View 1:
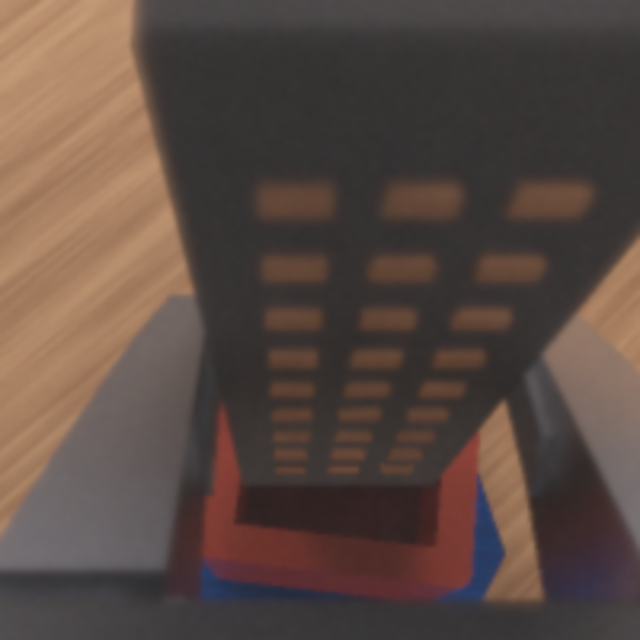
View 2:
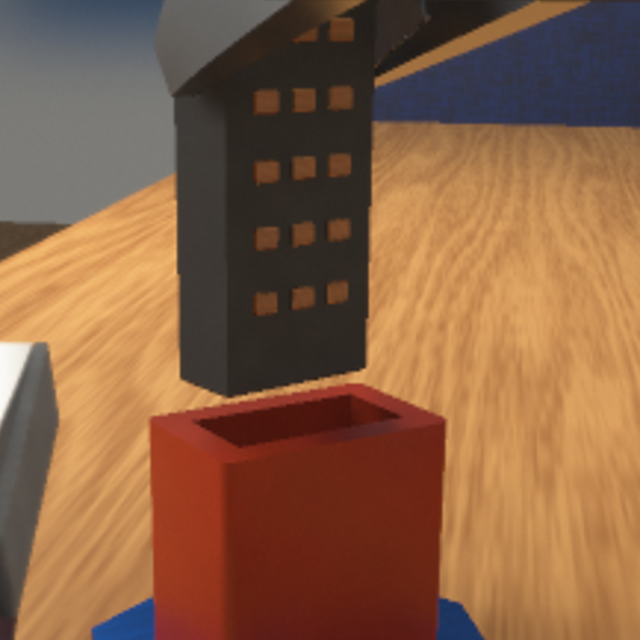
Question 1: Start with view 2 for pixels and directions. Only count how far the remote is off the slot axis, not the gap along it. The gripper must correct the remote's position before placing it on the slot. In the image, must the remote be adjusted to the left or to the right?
To the right

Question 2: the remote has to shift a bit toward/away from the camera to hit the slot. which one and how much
toward, 5 mm
